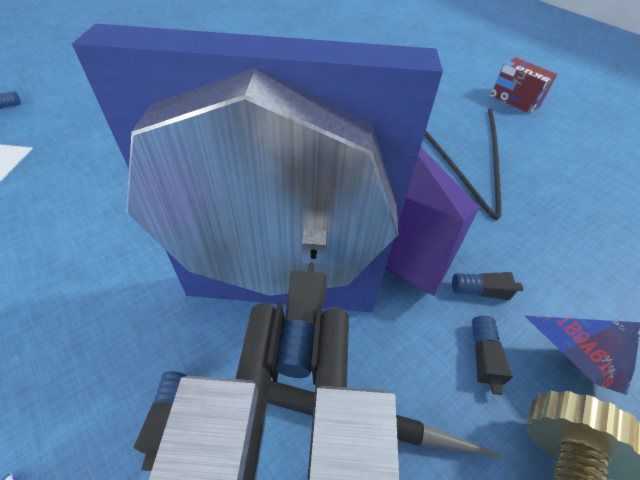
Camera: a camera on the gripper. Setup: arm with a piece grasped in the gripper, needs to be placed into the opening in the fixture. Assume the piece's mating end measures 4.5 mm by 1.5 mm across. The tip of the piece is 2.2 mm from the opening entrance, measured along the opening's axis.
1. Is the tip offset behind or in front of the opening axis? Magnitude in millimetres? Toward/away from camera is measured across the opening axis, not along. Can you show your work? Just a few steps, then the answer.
Tip at (311, 266), opening at (313, 254)
Gap along the axis ≈ 2.2 mm
Pushed straight in, it lands at (312, 260)
Its miss has a component of 6.5 px away from the viewer
Scale that way ≈ 1.79 px/mm
Offset = 6.5 / 1.79 = 3.6 mm
Answer: 3.6 mm behind
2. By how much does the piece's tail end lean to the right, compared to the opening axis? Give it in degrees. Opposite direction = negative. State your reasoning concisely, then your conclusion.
Tip at (311, 266)
30 mm back along its center line: (296, 351)
If it were straight, that would be at (302, 351)
The difference has a component of 5.6 px to the left
At about 3.5 px/mm, that's 5.6 / 3.5 = 1.6 mm
Its tail end leans asin(1.6 / 30) = 3° that way, so its tip points to the right
Answer: -3
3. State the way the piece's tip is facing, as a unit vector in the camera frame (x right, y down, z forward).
[0.14, -0.77, 0.62]
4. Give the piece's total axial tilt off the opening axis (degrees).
3
